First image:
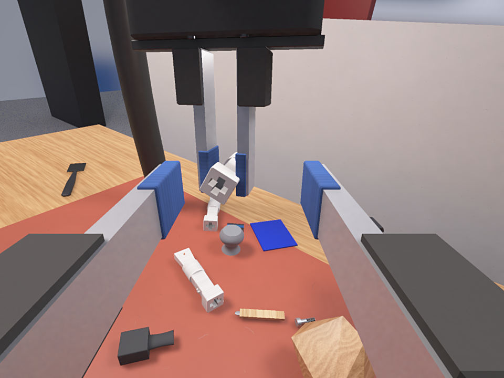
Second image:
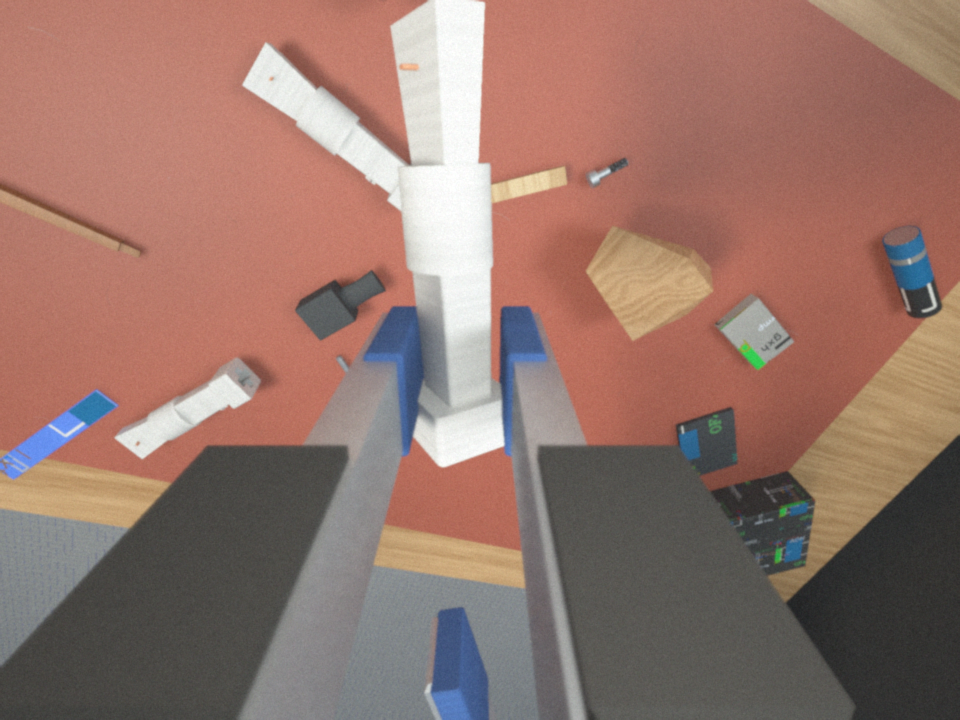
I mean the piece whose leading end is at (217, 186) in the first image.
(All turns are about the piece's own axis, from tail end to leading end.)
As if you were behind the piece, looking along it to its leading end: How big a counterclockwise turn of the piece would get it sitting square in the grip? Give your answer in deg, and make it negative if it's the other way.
-29.8
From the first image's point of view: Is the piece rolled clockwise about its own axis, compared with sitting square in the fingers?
Yes
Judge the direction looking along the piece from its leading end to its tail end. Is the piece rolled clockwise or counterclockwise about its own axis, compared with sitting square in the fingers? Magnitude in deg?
29.8 deg clockwise
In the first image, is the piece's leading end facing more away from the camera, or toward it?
Toward
